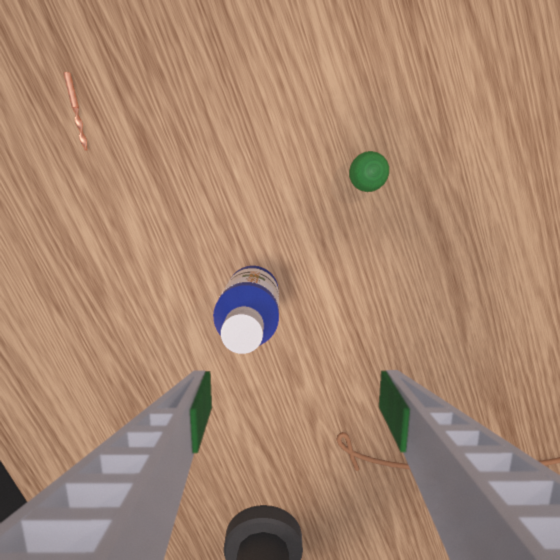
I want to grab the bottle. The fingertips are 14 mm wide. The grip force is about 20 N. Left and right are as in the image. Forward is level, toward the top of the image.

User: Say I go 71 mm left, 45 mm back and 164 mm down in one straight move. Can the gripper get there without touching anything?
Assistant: No
